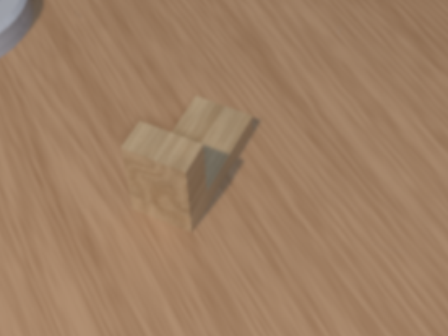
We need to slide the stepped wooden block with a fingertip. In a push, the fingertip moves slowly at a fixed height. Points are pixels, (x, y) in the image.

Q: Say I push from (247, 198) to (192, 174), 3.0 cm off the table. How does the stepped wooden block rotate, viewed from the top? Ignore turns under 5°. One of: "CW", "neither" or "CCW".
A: CW
